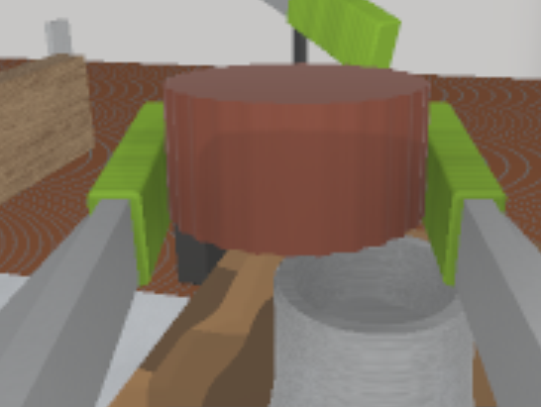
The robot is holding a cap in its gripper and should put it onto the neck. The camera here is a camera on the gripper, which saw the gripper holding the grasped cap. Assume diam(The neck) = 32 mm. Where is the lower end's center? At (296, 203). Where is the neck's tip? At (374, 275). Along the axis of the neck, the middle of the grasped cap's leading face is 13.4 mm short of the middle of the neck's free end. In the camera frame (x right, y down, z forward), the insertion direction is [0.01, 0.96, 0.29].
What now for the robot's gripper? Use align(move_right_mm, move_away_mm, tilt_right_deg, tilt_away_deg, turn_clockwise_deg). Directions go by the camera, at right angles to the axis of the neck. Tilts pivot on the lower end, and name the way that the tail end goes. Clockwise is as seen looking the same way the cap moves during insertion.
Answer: align(12.0, 2.6, 0, -5, 0)
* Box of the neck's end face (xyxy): [278, 231, 473, 334]
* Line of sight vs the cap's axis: 70°
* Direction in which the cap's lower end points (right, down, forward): [0.00, 0.98, 0.21]
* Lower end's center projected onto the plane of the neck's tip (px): (297, 282)
